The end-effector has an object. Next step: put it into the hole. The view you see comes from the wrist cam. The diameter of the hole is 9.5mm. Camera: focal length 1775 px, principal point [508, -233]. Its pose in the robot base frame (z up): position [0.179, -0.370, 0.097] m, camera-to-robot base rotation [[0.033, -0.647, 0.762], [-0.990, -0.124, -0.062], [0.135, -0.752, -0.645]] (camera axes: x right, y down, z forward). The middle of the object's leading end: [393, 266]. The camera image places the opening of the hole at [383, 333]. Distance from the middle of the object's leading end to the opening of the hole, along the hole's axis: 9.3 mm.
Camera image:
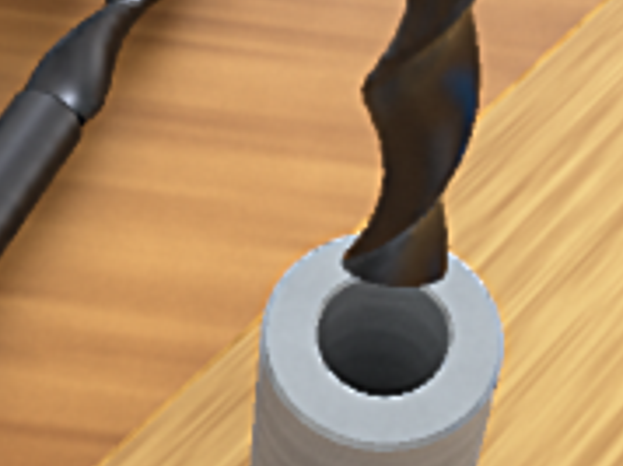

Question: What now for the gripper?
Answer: It's lined up and straight, so slide it straight in.

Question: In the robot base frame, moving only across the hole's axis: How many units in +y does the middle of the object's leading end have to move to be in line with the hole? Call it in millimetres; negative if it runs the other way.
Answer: 0

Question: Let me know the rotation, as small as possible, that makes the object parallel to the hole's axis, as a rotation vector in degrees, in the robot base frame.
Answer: [0, 0, 0]

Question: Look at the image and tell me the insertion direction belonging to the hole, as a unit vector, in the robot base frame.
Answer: [0.00, 0.00, -1.00]

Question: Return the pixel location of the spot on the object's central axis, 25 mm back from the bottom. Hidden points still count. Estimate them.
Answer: [431, 20]

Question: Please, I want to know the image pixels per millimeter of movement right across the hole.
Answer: 14.1

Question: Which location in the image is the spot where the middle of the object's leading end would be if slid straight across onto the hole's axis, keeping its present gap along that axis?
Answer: [396, 257]

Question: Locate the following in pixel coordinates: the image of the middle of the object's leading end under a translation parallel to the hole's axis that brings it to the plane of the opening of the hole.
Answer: [381, 341]
